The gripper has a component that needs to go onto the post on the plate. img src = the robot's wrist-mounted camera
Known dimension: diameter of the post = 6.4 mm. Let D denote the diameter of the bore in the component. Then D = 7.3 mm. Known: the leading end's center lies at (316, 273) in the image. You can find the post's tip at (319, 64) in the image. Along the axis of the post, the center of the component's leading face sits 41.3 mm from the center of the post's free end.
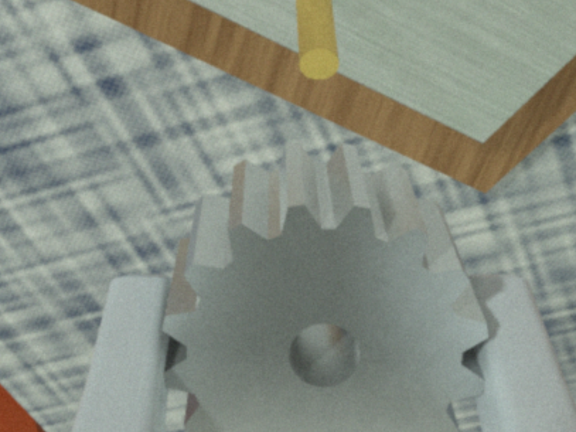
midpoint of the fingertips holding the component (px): (317, 296)
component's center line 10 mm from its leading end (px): (321, 326)
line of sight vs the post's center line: 41°
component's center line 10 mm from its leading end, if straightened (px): (321, 352)
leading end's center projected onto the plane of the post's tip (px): (302, 51)
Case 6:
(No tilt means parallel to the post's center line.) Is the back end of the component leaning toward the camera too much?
Yes
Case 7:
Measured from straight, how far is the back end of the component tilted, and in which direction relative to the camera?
22°, toward the camera
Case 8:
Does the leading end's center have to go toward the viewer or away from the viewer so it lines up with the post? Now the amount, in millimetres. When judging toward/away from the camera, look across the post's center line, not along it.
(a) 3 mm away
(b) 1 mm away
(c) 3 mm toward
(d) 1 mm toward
a
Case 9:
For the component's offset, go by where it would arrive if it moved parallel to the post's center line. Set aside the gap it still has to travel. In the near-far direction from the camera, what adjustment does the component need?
Move it farther from the camera.
